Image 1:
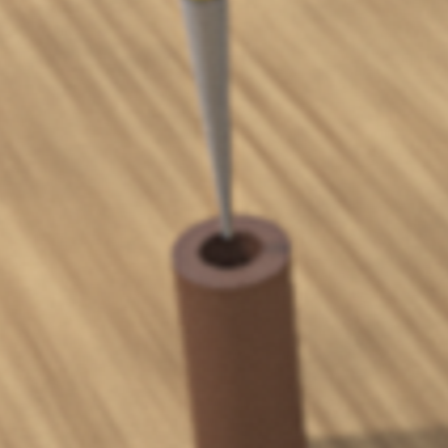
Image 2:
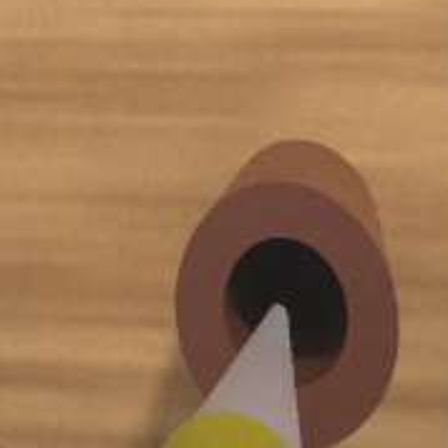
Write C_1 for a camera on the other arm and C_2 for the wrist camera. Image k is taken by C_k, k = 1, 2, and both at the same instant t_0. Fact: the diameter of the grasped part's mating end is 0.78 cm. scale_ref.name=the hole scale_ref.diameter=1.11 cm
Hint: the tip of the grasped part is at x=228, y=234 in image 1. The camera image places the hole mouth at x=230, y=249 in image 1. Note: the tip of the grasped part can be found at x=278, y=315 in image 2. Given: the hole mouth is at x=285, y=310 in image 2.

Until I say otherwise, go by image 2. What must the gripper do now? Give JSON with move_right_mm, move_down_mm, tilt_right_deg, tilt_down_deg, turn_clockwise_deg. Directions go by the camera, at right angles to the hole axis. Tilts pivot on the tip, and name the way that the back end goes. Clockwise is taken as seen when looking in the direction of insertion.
{"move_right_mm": 0.4, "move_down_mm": 0.3, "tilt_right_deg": 0, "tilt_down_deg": 0, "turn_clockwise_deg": 0}
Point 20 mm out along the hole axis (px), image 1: x=220, y=148
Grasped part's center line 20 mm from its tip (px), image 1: x=218, y=132
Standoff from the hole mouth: 3.4 mm
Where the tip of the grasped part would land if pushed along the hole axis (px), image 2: x=280, y=307
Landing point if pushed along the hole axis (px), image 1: x=230, y=251
